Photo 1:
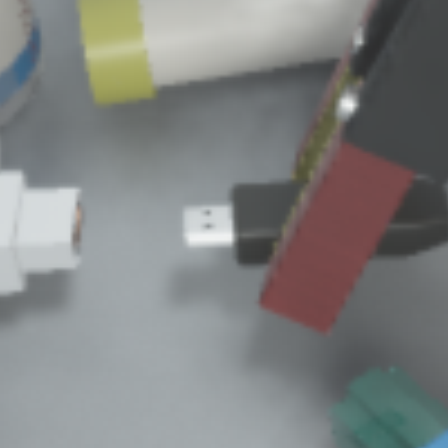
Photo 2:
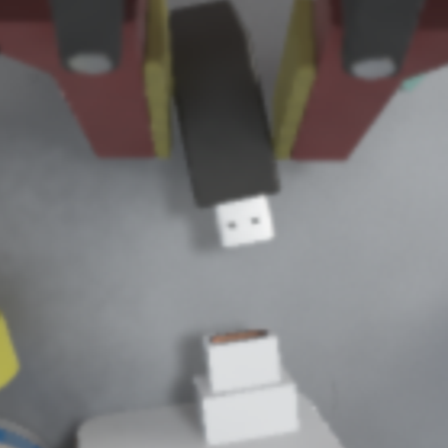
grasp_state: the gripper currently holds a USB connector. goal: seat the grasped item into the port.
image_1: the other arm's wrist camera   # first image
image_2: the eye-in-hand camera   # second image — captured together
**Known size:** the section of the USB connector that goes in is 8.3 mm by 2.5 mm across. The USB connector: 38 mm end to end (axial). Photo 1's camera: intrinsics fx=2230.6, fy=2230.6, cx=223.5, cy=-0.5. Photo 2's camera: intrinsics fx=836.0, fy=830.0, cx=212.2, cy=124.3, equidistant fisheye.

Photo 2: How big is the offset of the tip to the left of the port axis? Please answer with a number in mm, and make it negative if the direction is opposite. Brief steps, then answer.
Tip at [247, 242], port at [239, 336]
Gap along the axis ≈ 15.9 mm
Pushed straight in, it lands at [255, 336]
Its miss has a component of 16.1 px right
Scale that way ≈ 6.22 px/mm
Offset = 16.1 / 6.22 = 2.6 mm
Answer: -2.6
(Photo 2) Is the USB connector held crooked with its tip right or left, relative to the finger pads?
Right
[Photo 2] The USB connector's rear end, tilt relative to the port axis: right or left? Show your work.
Tip at [247, 242]
30 mm back along its center line: [209, 53]
If it were straight, that would be at [231, 50]
The difference has a component of 21.8 px left
At about 6.58 px/mm, that's 21.8 / 6.58 = 3.3 mm
Its rear end leans asin(3.3 / 30) = 6° that way, so its tip points right
Answer: Left
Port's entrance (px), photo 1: [77, 227]
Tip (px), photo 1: [184, 228]
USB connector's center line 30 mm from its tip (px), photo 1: [394, 215]
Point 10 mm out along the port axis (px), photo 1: [145, 223]
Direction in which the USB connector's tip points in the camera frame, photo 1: [-1.00, 0.06, -0.02]
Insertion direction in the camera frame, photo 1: [-0.99, 0.07, 0.11]
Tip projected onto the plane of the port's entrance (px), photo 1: [74, 235]
